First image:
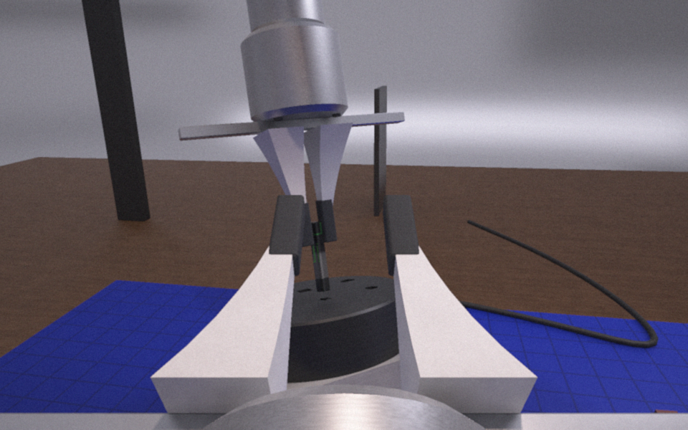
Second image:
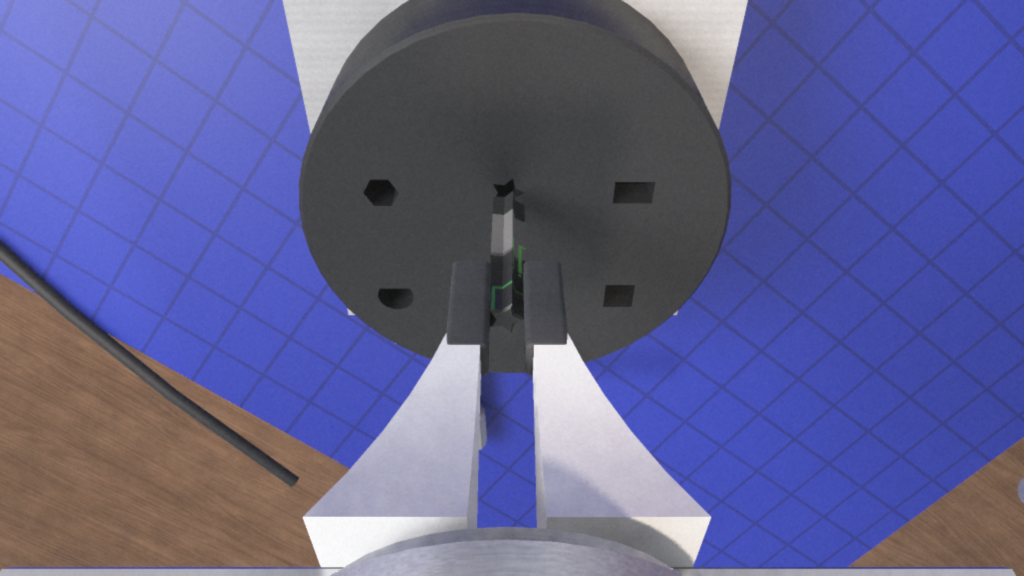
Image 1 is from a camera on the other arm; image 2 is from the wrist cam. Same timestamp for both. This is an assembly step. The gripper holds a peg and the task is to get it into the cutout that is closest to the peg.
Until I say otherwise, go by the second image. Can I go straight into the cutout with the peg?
Yes. It's lined up and straight, so guide it straight in.
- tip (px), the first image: (323, 290)
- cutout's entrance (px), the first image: (324, 298)
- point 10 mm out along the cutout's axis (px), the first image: (322, 282)
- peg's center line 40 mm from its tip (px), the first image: (314, 222)
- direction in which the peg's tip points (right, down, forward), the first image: [0.12, 0.99, 0.06]
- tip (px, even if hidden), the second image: (507, 203)
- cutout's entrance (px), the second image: (507, 192)
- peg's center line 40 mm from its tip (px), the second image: (505, 318)
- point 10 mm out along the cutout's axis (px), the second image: (507, 216)
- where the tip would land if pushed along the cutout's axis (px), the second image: (507, 192)
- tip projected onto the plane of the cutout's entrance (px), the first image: (324, 298)
